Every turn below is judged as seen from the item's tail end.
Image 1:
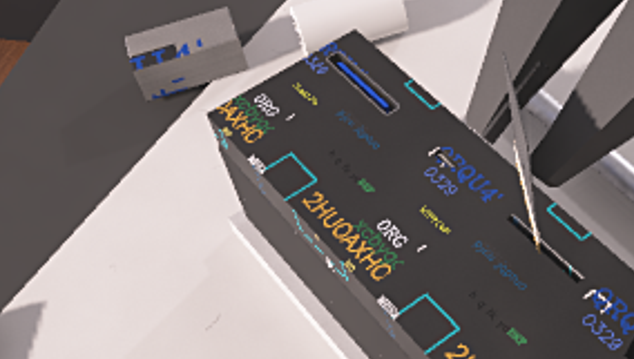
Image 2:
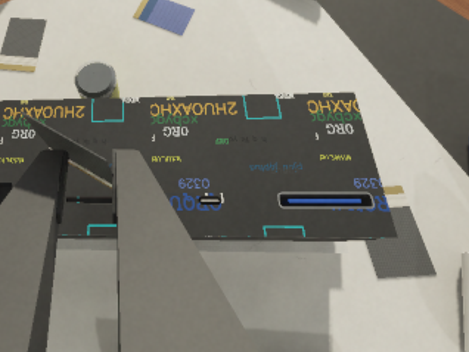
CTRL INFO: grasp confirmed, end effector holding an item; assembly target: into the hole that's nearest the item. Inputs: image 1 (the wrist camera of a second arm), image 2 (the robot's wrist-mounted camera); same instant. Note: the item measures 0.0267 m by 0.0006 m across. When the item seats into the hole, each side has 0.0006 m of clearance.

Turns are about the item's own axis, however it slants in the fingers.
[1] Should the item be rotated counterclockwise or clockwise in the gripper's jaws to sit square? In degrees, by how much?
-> 31° counterclockwise
